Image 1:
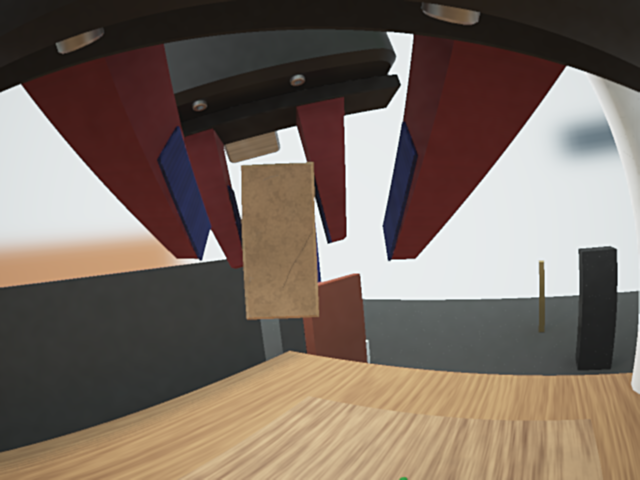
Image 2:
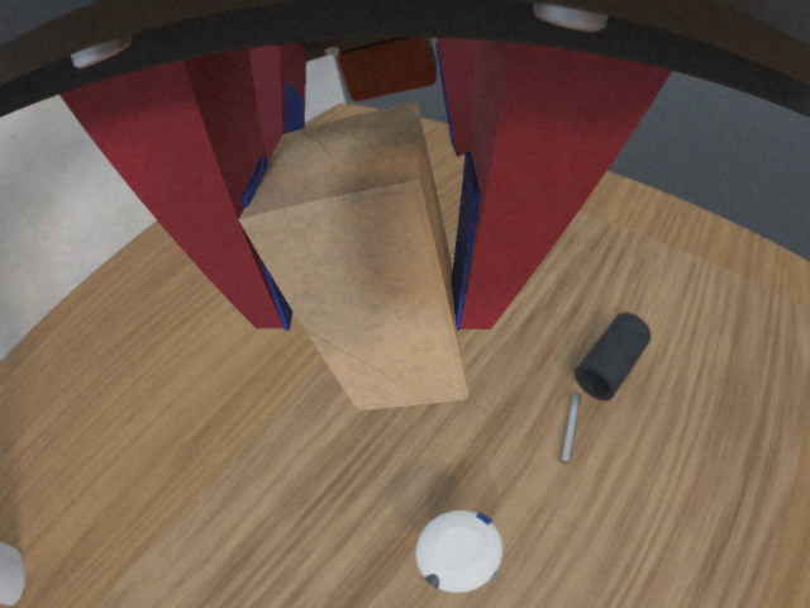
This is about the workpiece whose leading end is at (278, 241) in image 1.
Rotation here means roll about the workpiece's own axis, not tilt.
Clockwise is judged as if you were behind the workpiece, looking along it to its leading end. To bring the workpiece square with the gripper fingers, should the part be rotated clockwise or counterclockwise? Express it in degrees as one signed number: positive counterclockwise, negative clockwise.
-13
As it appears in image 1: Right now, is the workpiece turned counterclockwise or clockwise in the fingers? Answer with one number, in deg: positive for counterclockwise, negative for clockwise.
-13
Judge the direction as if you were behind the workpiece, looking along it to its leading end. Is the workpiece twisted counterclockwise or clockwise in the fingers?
Counterclockwise
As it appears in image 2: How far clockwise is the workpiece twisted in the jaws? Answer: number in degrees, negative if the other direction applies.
-13
